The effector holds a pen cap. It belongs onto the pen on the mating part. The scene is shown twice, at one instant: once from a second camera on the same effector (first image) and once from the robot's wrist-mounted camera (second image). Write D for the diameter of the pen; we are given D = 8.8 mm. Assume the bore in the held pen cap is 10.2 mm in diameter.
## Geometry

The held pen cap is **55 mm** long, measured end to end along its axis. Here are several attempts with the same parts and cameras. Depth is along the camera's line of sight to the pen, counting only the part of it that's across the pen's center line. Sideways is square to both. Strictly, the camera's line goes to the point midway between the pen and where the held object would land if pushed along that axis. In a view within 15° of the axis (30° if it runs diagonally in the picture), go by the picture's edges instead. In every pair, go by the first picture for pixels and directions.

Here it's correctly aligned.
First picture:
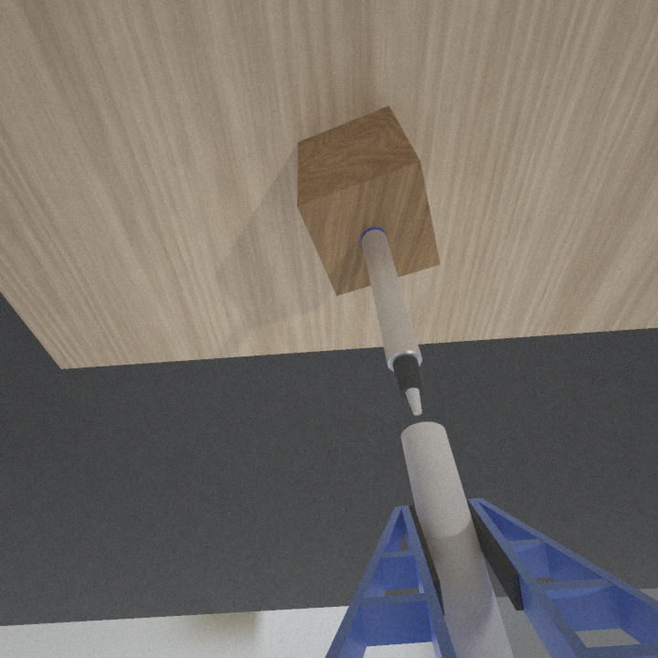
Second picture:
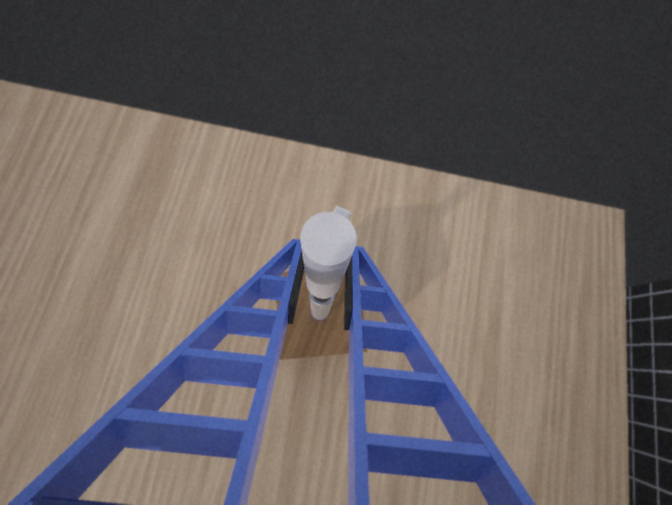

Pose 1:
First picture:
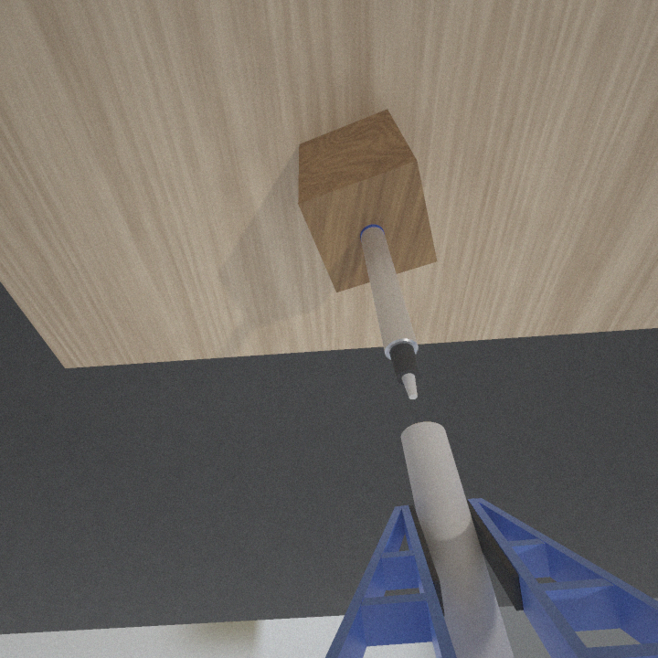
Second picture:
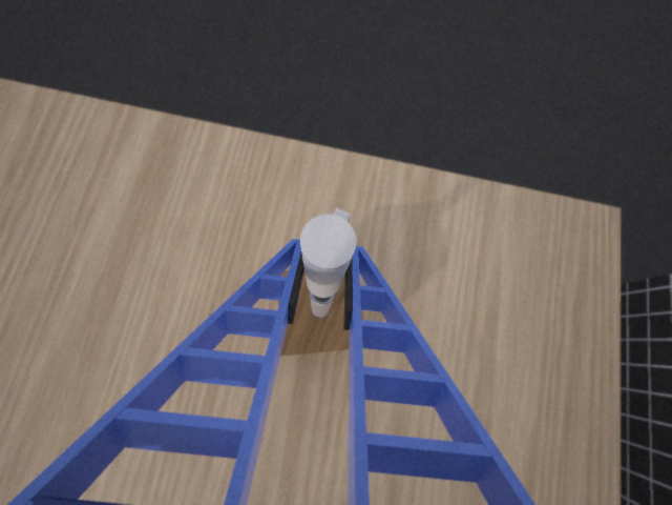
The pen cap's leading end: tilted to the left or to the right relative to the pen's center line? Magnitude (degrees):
0 deg
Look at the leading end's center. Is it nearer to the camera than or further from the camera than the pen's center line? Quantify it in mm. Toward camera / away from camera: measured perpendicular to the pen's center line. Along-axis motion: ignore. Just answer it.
0.0 mm
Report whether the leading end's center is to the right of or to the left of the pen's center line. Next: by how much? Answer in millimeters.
0.0 mm
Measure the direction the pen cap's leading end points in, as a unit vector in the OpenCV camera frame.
[-0.03, -0.67, 0.74]

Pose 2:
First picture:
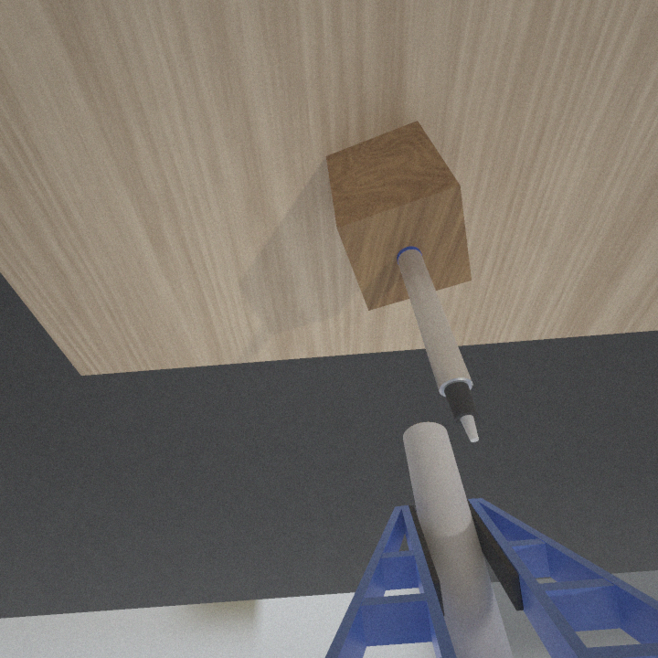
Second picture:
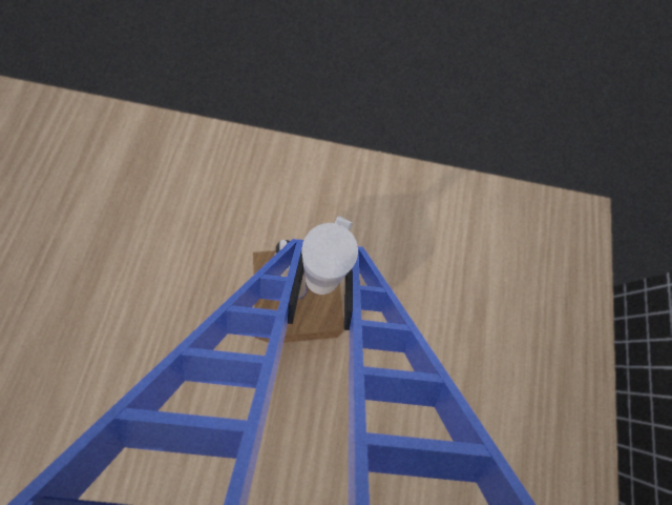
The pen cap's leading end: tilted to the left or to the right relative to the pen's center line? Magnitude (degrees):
right, 1 deg
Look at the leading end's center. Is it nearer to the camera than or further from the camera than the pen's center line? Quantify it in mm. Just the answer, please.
nearer, 16.3 mm
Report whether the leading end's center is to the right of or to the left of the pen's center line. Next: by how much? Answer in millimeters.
left, 13.9 mm
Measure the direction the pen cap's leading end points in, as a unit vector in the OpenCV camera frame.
[0.00, -0.63, 0.78]

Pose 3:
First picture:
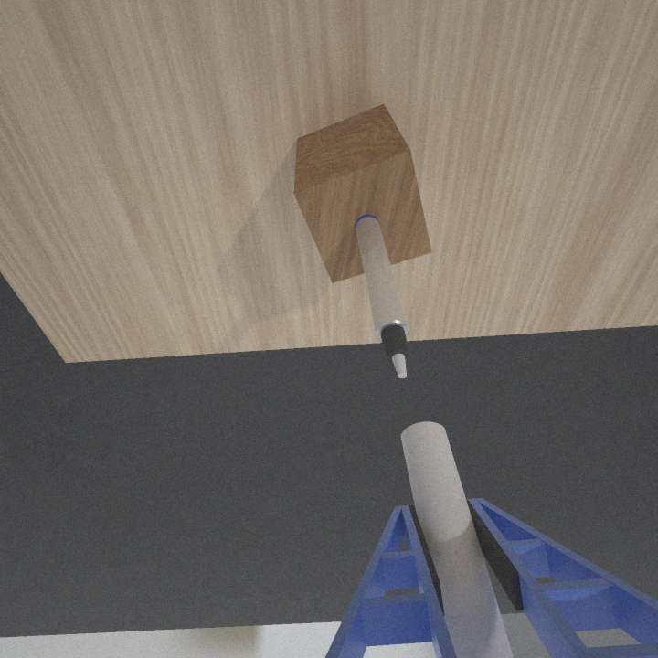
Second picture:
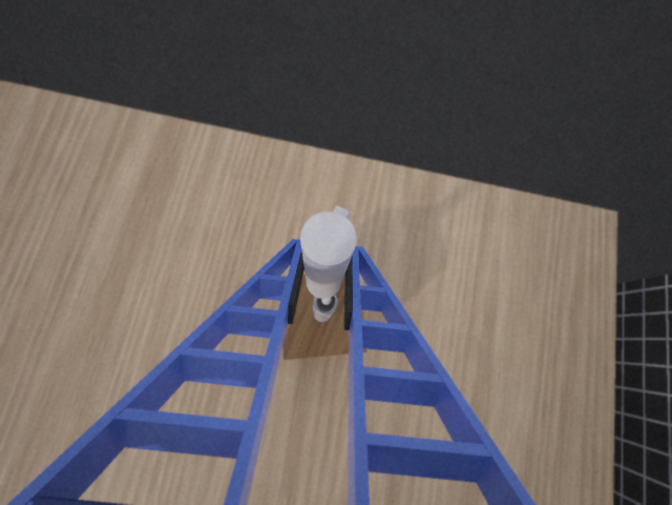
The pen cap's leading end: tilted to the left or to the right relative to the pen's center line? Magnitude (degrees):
0 deg
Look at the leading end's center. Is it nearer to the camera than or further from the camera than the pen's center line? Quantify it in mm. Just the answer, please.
further, 4.1 mm
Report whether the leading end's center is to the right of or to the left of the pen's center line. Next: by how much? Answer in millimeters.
right, 1.8 mm
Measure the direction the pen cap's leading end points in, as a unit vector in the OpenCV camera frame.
[-0.04, -0.68, 0.73]

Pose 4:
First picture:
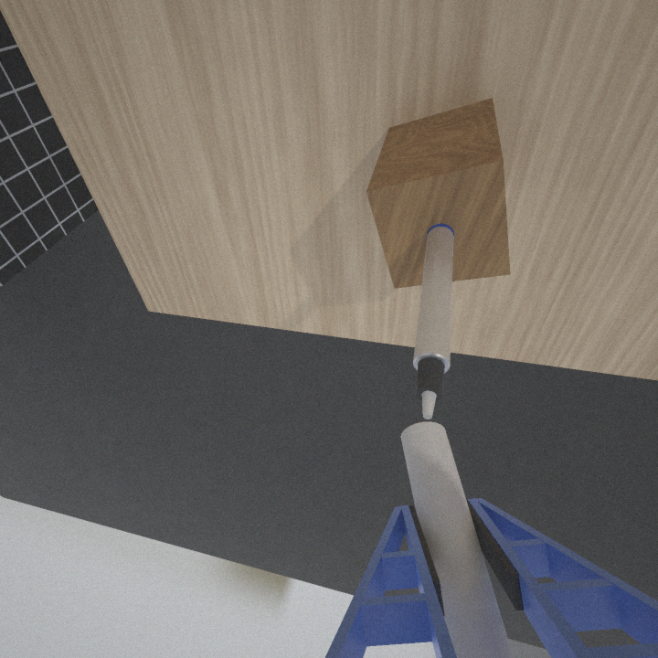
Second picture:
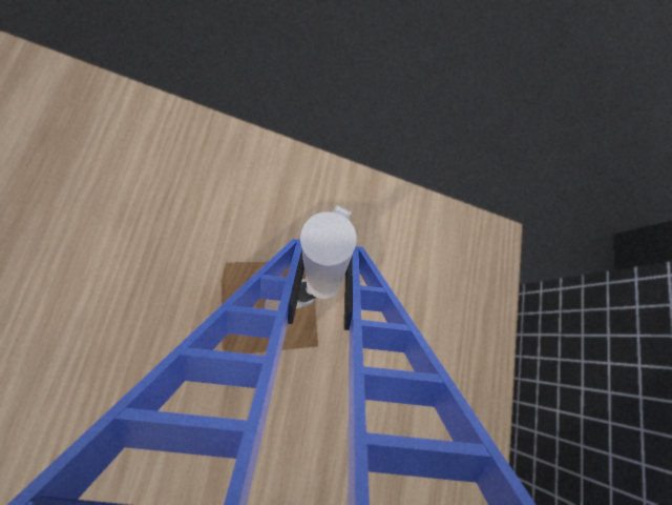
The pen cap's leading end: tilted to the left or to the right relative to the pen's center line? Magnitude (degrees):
left, 16 deg
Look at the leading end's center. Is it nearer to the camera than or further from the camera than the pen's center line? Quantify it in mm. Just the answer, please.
further, 1.7 mm
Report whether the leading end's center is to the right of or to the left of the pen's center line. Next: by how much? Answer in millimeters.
left, 1.0 mm
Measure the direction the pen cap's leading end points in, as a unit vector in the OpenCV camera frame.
[-0.04, -0.68, 0.73]

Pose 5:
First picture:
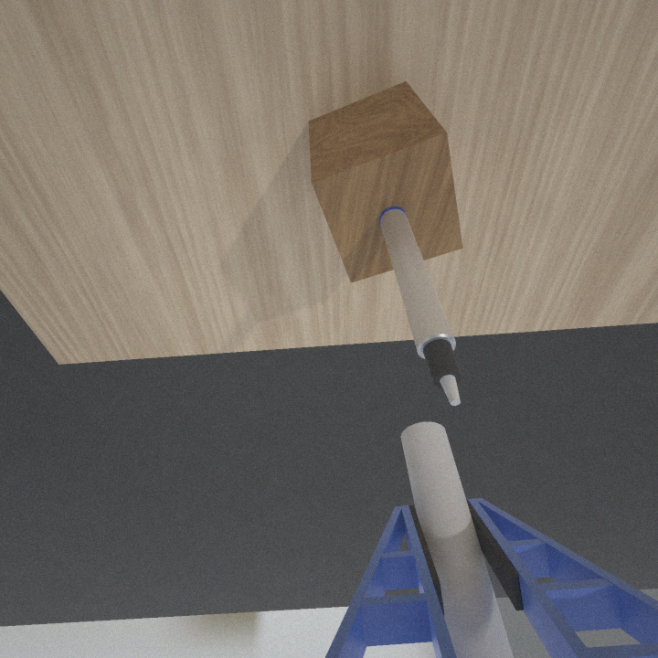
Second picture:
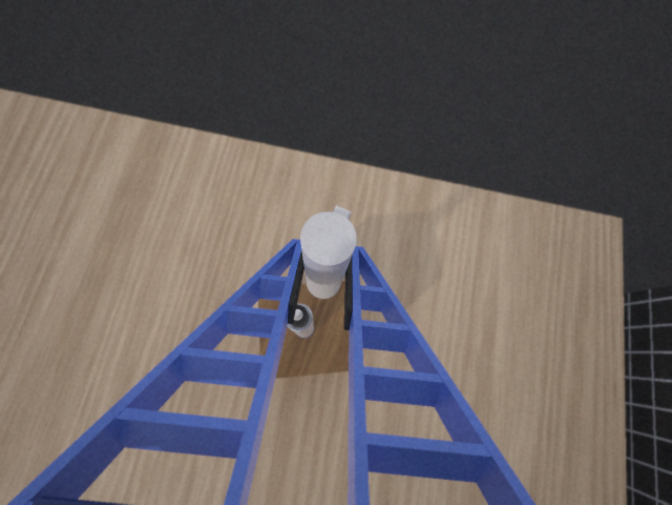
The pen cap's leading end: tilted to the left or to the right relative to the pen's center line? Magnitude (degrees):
0 deg
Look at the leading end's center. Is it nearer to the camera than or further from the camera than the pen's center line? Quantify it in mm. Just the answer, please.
further, 10.7 mm
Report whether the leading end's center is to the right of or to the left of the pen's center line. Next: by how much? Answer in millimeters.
left, 11.1 mm
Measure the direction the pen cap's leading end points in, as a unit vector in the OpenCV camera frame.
[-0.04, -0.68, 0.73]
